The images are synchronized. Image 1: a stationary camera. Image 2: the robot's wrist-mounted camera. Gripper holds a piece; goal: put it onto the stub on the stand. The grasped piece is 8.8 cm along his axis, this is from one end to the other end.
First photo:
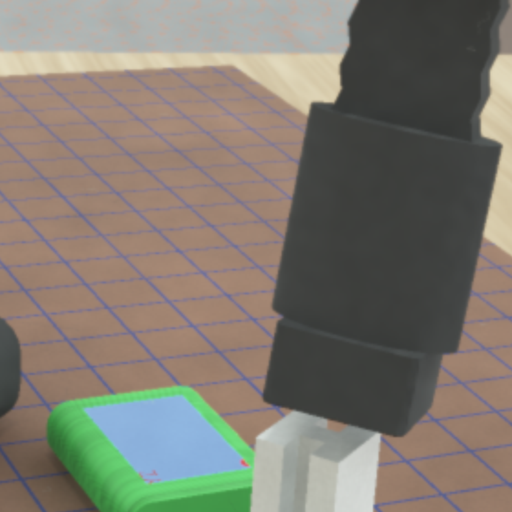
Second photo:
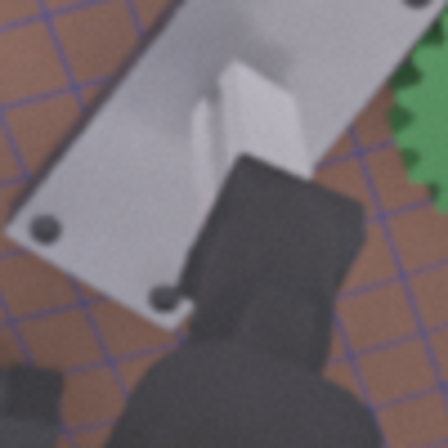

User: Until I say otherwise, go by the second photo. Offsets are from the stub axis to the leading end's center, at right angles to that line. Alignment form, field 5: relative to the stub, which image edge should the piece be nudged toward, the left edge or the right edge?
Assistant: Left edge

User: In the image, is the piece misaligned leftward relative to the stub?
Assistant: No

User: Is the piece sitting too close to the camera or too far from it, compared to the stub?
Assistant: Too close

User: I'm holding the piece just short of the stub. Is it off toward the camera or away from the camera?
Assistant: It's off toward the camera.

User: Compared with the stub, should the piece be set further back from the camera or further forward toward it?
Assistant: Further back

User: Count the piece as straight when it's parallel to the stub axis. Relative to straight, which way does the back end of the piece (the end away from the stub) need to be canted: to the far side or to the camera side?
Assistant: Far side

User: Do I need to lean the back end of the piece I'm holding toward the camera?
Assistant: No.

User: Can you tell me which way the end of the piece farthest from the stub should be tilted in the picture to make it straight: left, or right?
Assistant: Right

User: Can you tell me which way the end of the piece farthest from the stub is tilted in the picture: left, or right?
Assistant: Left

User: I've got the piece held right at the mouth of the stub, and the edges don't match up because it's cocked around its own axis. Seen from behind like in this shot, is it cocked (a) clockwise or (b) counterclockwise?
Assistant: b
